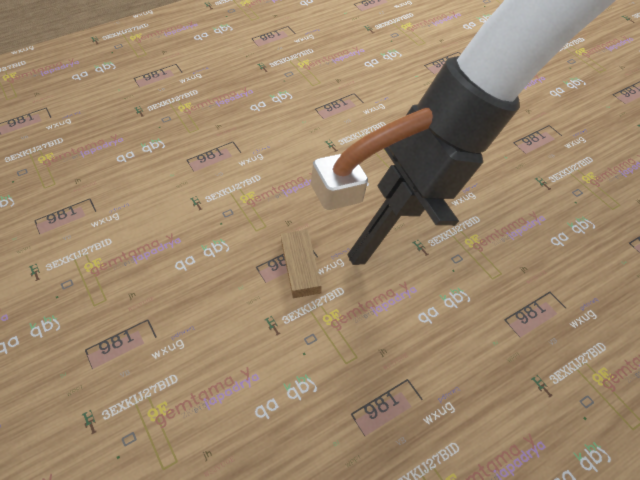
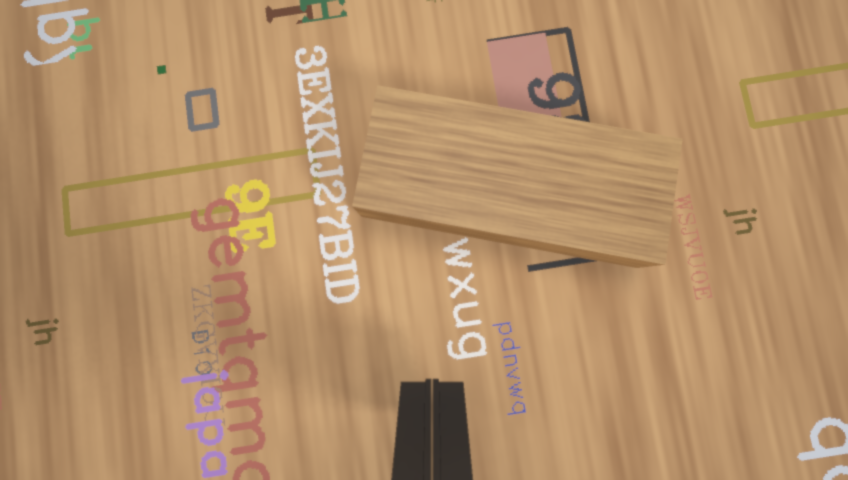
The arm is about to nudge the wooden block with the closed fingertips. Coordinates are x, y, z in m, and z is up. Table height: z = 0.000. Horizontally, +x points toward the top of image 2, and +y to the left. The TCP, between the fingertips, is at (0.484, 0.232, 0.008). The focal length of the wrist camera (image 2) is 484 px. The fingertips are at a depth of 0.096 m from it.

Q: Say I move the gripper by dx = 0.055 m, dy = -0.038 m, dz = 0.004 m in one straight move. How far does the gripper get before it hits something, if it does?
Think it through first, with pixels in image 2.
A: Path of the gripper's tip: (432, 407) to (620, 128)
Height above the table: 0.008 m to 0.012 m
After 0.033 m, a finger hits the wooden block at (552, 242).
Answer: About 0.033 m

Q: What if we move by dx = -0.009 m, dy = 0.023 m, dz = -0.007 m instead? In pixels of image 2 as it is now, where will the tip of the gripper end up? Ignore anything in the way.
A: (324, 443)

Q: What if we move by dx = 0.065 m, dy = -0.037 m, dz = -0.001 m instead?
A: (605, 92)
